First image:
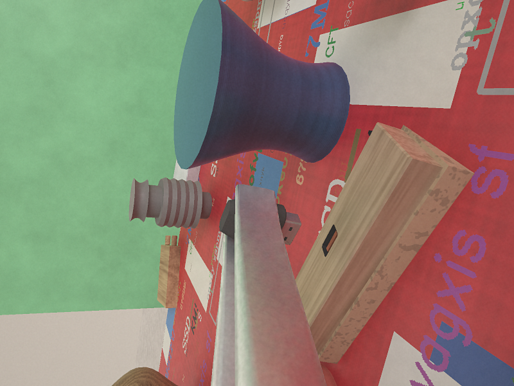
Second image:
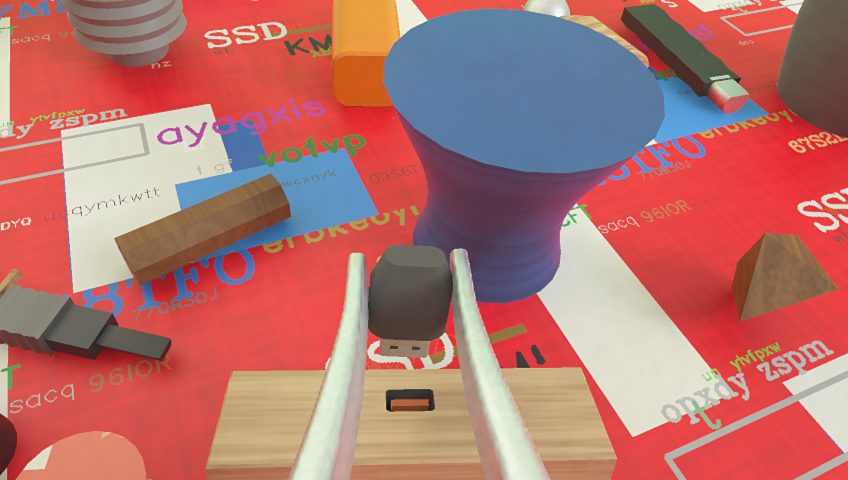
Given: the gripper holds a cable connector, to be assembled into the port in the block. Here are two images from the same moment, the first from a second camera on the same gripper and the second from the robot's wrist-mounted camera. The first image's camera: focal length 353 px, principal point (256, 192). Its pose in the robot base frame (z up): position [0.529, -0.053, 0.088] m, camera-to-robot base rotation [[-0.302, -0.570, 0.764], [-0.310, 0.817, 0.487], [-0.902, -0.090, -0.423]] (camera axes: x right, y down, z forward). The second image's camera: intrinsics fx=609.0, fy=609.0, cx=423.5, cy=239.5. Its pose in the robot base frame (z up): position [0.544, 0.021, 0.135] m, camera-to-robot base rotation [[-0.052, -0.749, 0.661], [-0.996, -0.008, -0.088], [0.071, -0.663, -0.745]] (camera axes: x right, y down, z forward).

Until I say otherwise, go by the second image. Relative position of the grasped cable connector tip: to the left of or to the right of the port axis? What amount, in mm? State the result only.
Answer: Left, 2 mm

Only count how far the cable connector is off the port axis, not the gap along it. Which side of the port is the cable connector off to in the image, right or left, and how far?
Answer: Left, 2 mm

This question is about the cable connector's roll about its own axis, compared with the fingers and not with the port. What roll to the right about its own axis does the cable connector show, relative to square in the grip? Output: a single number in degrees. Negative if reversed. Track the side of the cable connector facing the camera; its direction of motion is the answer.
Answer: -1

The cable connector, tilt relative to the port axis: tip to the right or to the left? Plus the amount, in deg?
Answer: Left, 3 deg

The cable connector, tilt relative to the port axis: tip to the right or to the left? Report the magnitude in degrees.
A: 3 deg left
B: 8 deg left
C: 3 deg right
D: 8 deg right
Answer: A

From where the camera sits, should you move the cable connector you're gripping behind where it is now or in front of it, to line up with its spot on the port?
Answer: In front

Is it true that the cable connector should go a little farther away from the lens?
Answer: No

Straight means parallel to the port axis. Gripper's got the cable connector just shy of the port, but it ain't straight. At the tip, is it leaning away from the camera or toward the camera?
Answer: Away

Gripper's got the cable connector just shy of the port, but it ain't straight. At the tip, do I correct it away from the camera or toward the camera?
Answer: Toward

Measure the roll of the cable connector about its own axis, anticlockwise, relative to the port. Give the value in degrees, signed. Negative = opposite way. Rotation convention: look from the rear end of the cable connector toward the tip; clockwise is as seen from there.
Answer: -1
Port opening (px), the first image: (329, 240)
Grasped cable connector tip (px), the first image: (294, 229)
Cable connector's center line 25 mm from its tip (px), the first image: (226, 216)
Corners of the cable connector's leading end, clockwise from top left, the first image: (298, 213), (302, 224), (290, 246), (286, 234)
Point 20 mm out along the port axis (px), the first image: (275, 228)
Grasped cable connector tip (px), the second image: (403, 346)
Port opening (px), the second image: (410, 400)
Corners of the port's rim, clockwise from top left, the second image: (385, 389), (433, 388), (435, 411), (386, 411)
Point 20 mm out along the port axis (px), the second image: (414, 330)
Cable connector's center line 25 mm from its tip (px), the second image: (414, 258)
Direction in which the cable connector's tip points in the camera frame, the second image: [-0.11, 0.77, 0.63]
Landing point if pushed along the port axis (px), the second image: (401, 386)
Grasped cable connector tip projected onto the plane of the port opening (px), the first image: (325, 237)
